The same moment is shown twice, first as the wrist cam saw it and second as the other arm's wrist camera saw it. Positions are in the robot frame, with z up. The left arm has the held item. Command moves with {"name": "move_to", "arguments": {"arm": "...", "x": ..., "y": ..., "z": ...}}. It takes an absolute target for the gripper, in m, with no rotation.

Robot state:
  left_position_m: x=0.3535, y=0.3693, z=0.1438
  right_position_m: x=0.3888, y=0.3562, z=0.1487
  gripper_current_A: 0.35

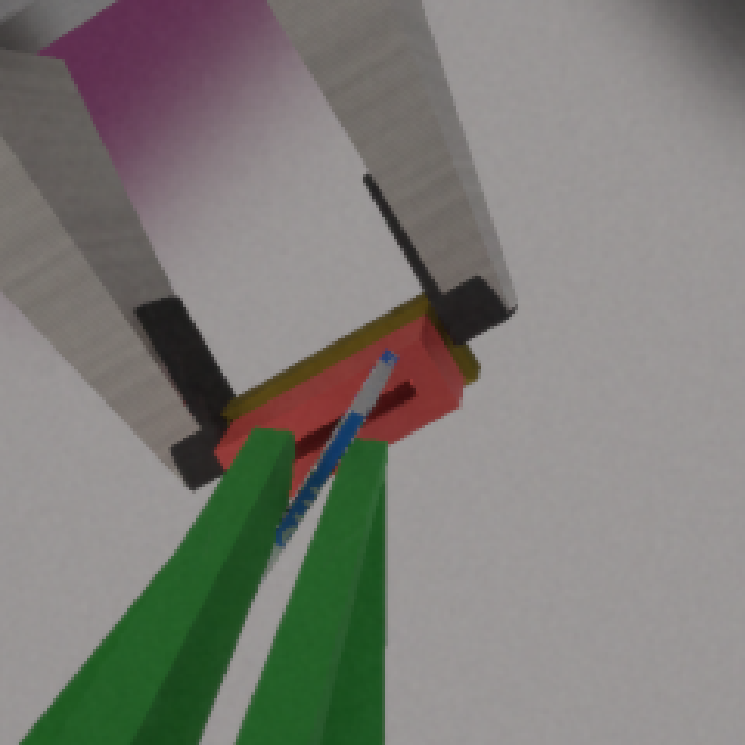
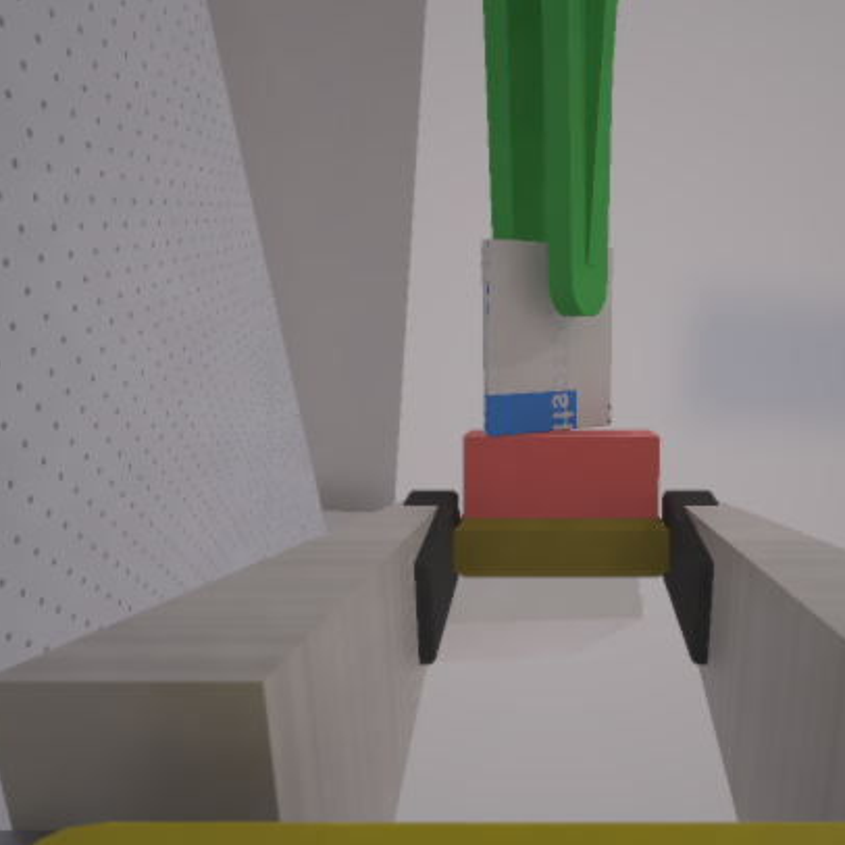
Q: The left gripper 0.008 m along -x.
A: {"name": "move_to", "arguments": {"arm": "left", "x": 0.3455, "y": 0.3693, "z": 0.1438}}
